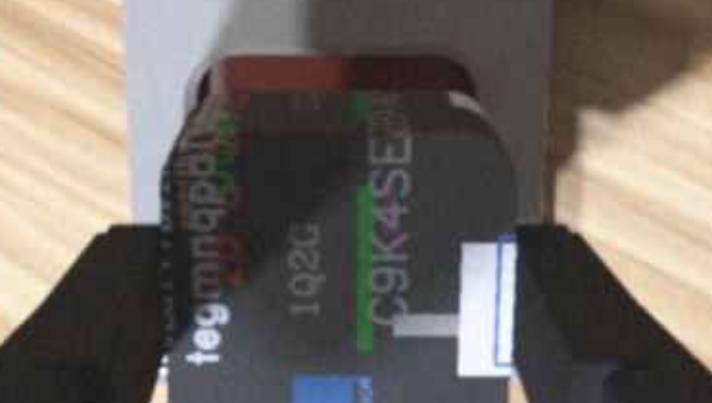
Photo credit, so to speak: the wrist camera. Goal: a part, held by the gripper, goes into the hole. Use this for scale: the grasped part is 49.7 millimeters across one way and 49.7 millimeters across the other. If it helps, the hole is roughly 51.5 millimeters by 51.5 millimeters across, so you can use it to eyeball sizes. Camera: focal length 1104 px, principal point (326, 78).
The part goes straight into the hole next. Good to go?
Yes. It's lined up and straight, so push it straight in.
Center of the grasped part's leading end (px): (336, 239)
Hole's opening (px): (336, 193)
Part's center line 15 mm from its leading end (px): (337, 276)
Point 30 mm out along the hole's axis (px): (338, 255)
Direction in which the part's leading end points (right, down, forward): [0.00, -0.23, 0.97]
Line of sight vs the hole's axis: 19 deg
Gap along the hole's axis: 23.9 mm
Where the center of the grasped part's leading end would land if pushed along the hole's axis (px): (335, 192)
